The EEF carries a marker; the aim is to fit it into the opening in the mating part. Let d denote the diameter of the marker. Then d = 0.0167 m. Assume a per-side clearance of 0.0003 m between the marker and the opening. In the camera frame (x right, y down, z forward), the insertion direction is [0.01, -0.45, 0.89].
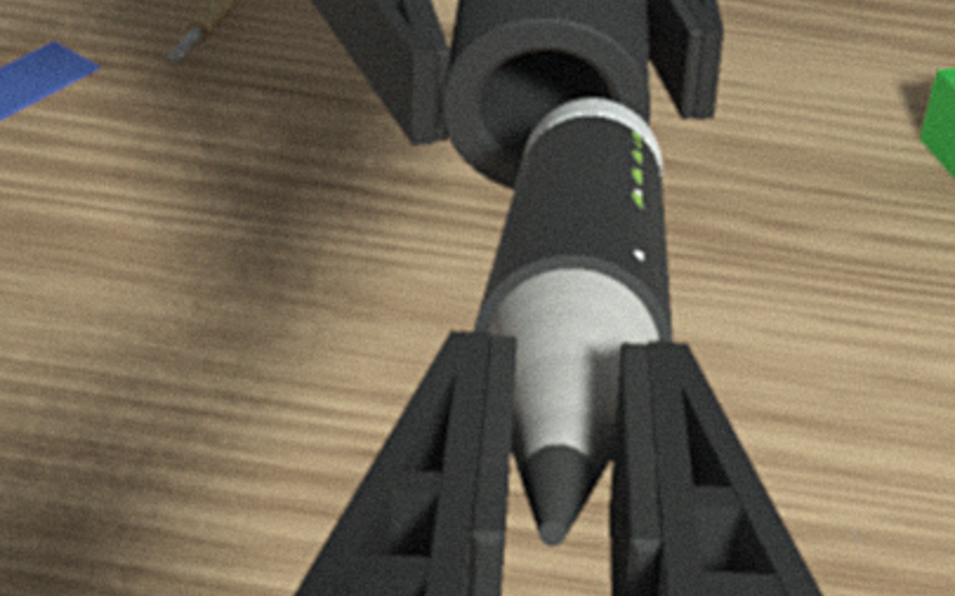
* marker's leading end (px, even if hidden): [592, 165]
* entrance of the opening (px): [546, 111]
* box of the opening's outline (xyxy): [479, 53, 612, 166]
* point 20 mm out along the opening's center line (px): [541, 202]
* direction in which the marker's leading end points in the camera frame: [0.03, -0.10, 0.99]
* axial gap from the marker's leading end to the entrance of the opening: 13.4 mm
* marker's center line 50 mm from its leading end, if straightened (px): [590, 465]
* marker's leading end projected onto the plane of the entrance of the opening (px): [593, 105]

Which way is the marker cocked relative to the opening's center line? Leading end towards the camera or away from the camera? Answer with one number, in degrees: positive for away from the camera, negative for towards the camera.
21

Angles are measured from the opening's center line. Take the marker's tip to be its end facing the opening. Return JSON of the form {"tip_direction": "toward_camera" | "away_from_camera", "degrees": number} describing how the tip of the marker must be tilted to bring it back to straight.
{"tip_direction": "toward_camera", "degrees": 21}

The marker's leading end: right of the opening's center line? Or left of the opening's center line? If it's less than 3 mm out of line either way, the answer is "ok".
right

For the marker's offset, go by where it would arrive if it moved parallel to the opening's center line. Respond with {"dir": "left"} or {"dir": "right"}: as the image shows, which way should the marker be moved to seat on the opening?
{"dir": "left"}

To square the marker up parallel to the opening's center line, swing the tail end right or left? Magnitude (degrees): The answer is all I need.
right, 2°

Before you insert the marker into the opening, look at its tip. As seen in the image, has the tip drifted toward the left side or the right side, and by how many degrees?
The right side, 2 degrees

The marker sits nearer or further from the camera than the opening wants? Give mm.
Nearer, 1.0 mm.

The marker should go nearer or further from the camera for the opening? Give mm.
Further, 1.0 mm.
